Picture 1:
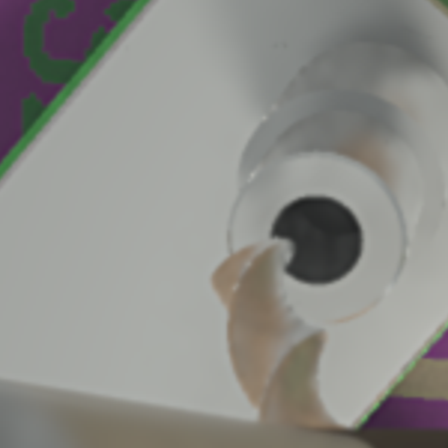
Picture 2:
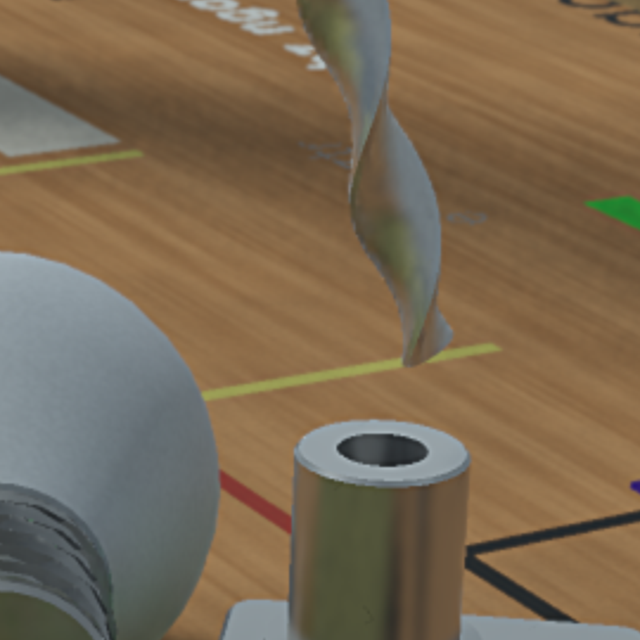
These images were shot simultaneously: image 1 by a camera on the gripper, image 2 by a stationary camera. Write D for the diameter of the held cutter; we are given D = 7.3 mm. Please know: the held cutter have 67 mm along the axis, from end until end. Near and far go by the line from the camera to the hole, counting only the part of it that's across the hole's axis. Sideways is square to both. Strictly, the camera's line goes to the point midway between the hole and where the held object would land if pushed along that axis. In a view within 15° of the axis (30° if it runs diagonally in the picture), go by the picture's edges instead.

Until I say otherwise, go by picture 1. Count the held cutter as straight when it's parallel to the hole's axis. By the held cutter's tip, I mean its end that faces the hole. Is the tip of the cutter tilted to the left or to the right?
The tip is tilted to the left.
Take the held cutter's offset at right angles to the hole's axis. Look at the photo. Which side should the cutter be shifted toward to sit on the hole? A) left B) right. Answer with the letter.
B
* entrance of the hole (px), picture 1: [316, 240]
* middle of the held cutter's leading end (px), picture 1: [252, 264]
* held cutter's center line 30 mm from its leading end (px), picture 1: [305, 425]
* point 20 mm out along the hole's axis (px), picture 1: [283, 308]
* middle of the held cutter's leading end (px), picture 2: [427, 348]
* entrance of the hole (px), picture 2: [382, 449]
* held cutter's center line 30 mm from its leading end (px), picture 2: [345, 15]
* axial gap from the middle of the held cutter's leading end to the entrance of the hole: 9 mm
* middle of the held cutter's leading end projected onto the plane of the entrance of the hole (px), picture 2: [422, 442]
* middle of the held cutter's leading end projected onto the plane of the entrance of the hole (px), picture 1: [268, 237]
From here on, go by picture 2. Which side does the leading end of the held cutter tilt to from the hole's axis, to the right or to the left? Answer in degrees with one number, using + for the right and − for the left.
16
